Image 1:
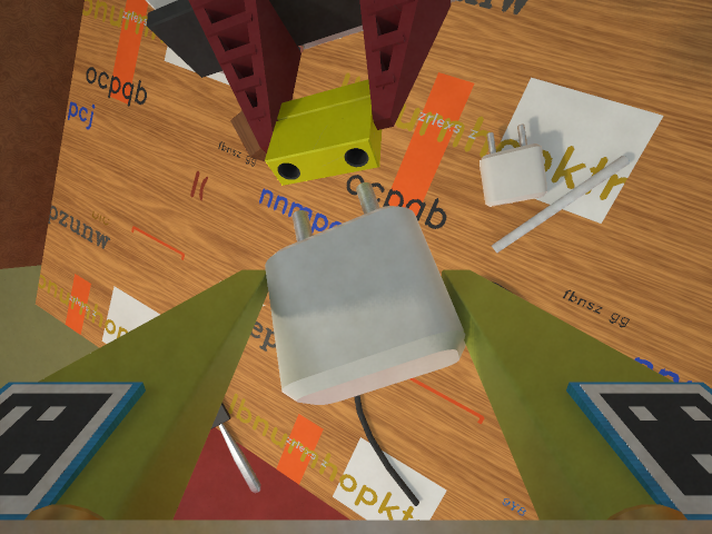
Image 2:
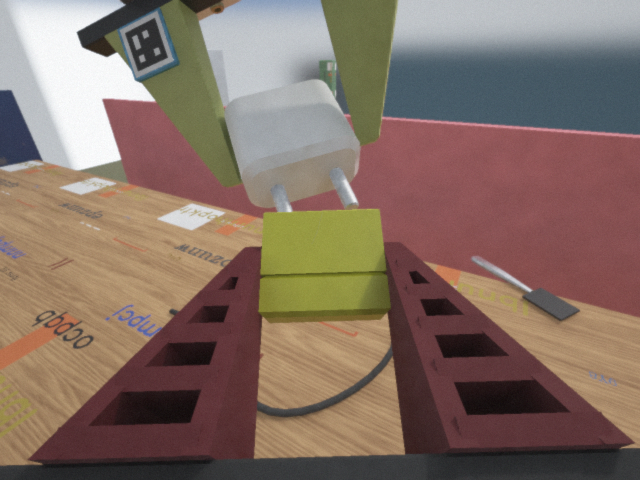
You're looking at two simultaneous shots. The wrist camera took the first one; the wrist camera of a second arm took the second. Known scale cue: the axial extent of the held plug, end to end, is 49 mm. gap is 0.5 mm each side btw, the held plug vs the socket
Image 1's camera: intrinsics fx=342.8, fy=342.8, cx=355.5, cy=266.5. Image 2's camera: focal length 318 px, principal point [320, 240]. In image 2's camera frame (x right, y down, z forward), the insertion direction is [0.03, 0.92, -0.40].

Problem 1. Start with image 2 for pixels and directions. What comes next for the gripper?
Swing the held plug's back end 17.3° to the right and 6.4° toward the viewer, pivoting on its tip. Shift the held plug 8 mm toward the viewer. Then slide it straight in.
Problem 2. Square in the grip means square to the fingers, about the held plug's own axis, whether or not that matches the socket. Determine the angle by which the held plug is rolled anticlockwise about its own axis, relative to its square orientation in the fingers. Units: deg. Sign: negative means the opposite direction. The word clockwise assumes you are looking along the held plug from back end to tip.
18.5
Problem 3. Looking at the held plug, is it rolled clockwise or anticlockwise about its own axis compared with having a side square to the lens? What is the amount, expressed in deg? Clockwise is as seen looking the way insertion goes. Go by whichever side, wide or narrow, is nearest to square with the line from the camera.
Anticlockwise, 10.7°
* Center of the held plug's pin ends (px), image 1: [331, 200]
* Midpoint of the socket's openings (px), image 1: [321, 165]
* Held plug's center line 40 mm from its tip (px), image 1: [369, 340]
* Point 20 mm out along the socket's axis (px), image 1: [310, 227]
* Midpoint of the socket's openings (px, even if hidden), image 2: [321, 218]
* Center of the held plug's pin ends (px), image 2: [322, 217]
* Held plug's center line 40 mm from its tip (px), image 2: [284, 127]
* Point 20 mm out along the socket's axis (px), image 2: [319, 156]
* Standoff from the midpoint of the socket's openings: 5 mm
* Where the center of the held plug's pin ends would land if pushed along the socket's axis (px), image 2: [322, 232]
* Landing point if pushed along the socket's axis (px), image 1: [333, 187]
